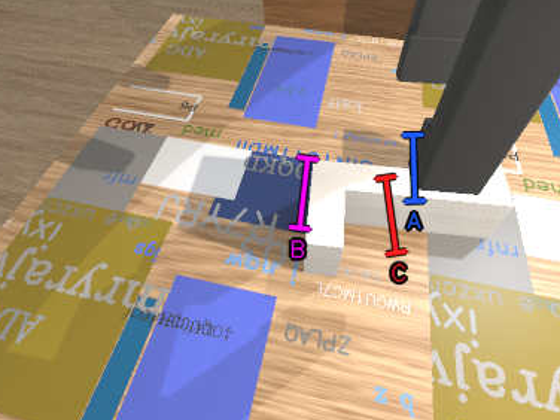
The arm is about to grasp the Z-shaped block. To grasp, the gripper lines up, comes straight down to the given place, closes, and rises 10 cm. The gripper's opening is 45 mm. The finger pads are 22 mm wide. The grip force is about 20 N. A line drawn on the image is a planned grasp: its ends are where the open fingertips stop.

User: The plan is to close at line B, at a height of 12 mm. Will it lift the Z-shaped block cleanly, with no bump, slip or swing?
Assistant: No
